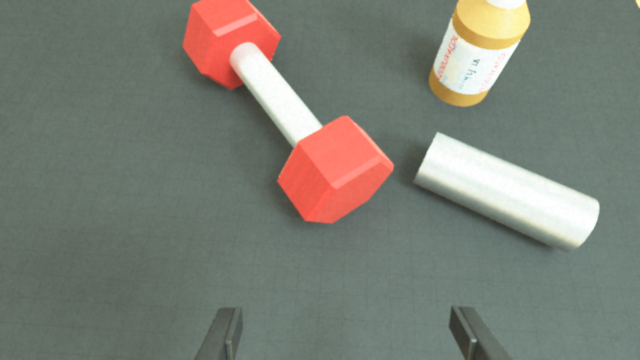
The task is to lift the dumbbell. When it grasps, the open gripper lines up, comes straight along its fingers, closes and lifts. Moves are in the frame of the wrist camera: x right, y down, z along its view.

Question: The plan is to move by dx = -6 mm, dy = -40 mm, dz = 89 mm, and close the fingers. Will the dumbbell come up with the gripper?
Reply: No.
